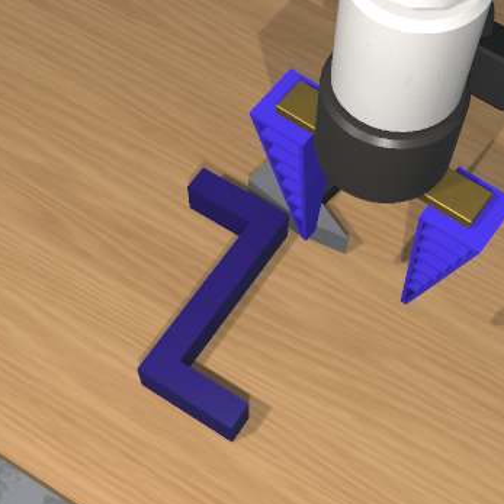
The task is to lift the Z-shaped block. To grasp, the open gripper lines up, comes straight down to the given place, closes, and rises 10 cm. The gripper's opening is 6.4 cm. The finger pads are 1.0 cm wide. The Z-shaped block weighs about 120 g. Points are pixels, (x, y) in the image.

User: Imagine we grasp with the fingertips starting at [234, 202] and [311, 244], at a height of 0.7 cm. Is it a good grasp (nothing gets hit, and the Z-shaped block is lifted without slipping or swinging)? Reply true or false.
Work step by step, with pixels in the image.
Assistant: Way in: a finger hits the Z-shaped block at [230, 191].
Answer: false
